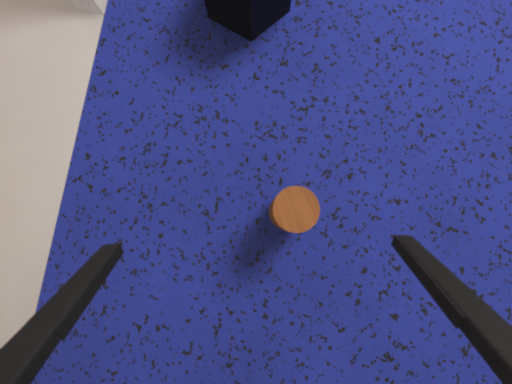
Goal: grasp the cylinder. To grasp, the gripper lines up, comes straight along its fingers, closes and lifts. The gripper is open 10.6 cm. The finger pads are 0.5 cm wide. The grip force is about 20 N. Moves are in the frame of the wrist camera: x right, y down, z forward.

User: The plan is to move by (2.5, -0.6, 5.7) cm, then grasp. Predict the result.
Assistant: It's held firmly, and lifts cleanly.

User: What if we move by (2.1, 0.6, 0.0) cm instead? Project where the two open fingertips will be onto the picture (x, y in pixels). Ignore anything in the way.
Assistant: (175, 263) and (445, 255)

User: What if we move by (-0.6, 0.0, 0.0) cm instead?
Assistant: (105, 247) and (375, 239)
